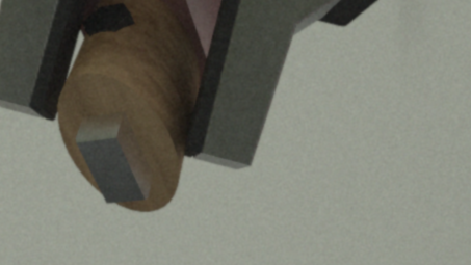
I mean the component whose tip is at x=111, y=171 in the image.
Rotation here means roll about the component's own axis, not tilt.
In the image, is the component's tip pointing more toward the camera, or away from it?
toward

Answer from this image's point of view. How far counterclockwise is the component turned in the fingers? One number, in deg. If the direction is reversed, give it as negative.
29.3

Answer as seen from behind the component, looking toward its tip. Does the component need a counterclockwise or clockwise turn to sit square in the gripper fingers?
counterclockwise
